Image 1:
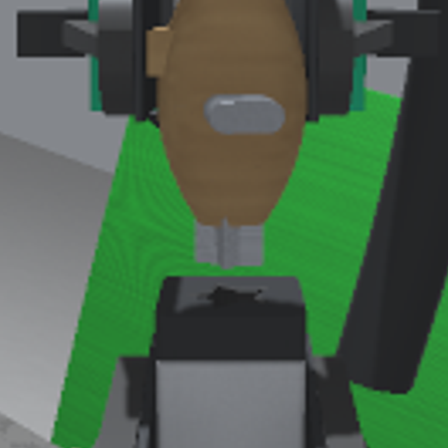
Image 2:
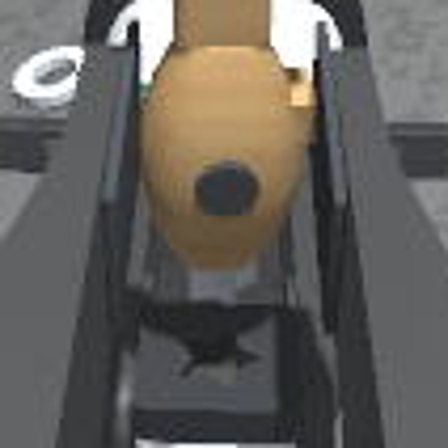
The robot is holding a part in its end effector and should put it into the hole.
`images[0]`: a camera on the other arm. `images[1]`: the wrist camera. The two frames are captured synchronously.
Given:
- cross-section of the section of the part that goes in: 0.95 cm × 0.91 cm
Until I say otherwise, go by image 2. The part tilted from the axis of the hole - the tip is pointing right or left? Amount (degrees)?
0°
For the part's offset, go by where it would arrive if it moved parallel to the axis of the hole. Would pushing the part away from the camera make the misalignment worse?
Yes
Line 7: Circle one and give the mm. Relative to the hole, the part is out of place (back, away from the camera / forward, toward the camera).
Back, away from the camera, 6.8 mm
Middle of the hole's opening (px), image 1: [230, 294]
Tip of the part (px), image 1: [231, 261]
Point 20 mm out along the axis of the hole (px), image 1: [230, 160]
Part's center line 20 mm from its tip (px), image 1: [231, 118]
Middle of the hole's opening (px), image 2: [217, 354]
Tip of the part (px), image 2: [218, 284]
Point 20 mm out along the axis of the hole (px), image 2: [218, 244]
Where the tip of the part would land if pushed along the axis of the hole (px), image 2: [217, 320]
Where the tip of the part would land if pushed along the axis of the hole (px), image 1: [231, 308]
